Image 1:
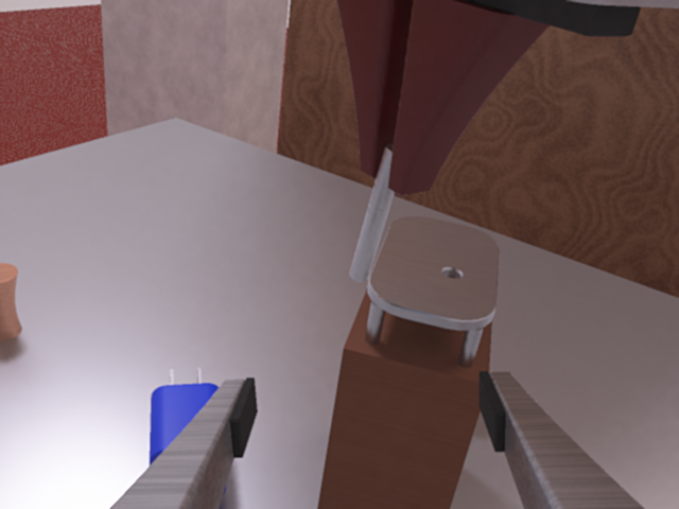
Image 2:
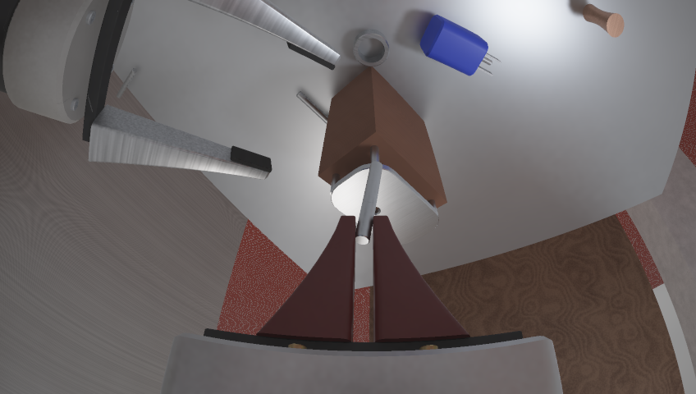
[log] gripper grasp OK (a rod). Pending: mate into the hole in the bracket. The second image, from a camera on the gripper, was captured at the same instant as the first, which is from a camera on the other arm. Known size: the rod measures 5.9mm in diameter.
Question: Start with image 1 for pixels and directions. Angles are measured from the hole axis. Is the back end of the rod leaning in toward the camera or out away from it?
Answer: toward
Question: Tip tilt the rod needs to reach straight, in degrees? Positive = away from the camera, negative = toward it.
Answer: -6°
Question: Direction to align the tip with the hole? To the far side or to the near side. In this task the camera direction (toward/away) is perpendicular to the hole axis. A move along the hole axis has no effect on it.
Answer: far side
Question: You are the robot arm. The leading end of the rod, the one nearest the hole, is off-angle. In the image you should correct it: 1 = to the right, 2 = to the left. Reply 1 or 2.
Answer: 1
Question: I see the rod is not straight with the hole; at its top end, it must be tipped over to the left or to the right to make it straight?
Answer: It must be tipped to the left.
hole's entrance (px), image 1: x=452, y=272
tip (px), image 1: x=358, y=276
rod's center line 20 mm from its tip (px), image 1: x=374, y=222
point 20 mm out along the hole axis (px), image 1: x=465, y=220
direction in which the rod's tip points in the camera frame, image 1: [-0.20, 0.78, 0.59]
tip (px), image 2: x=376, y=165
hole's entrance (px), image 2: x=374, y=210
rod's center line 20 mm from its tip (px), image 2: x=370, y=195
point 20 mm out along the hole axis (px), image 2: x=375, y=238
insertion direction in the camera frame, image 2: [0.04, -0.71, 0.70]
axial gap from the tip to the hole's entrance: 8.7 mm
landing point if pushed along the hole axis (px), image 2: x=375, y=154
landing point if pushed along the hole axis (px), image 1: x=354, y=300
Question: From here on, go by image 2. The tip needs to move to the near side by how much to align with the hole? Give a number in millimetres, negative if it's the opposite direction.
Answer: -41.3
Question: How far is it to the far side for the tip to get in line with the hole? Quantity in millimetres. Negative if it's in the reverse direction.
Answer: 41.3
